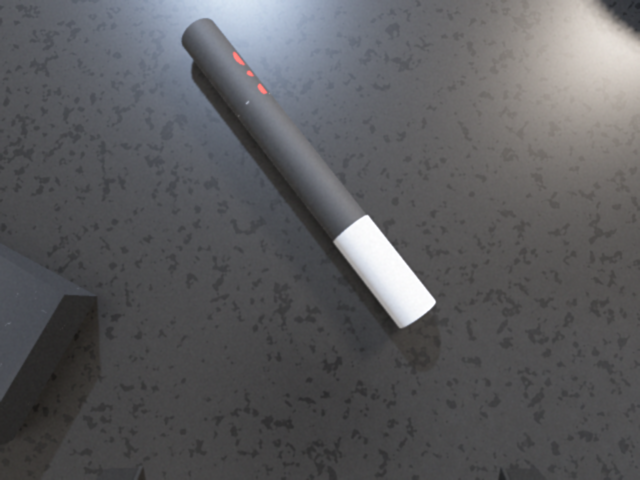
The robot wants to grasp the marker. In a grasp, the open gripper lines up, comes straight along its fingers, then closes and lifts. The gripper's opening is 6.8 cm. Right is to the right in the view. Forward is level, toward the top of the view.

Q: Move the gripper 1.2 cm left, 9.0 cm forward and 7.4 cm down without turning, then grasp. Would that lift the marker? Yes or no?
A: No

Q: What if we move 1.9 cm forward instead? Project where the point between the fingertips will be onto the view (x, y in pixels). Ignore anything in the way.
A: (321, 377)
